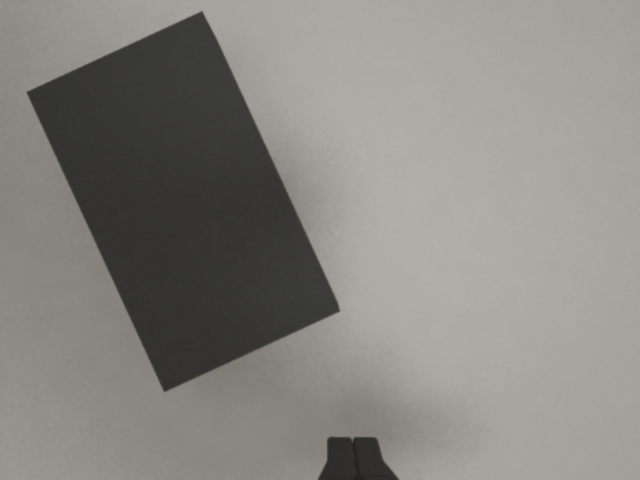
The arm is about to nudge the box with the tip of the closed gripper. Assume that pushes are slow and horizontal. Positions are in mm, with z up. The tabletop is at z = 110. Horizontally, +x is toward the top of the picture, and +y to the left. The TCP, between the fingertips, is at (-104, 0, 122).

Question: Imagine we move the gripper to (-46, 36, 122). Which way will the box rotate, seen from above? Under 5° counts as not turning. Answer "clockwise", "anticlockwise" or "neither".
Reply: neither
